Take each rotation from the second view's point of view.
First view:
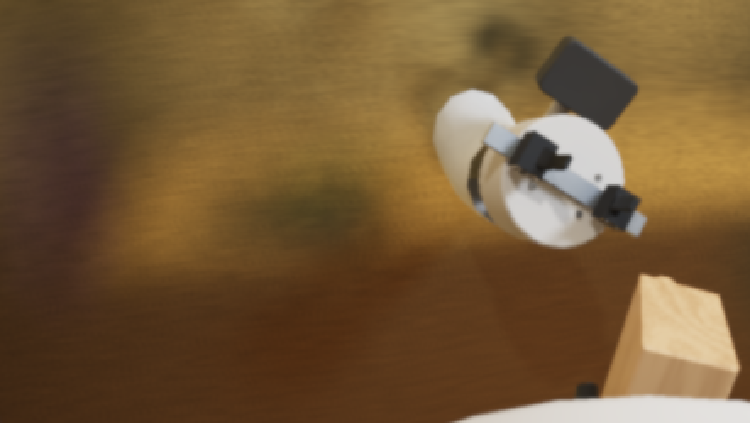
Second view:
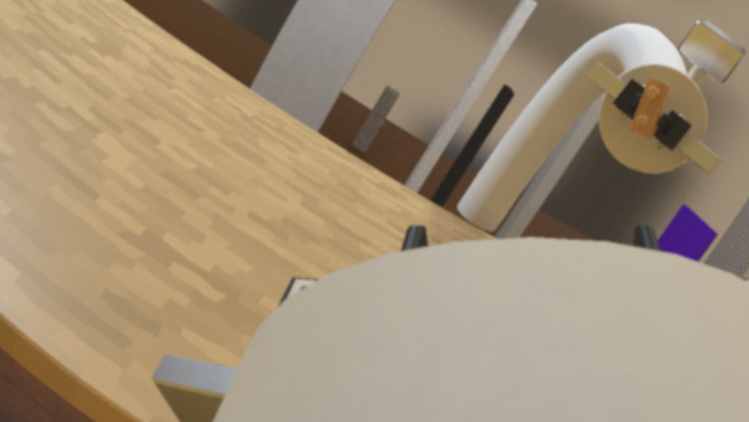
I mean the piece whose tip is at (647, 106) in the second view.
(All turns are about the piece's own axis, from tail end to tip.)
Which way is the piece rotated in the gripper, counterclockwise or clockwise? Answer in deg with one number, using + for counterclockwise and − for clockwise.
+17
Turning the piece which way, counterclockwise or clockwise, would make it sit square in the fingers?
Clockwise
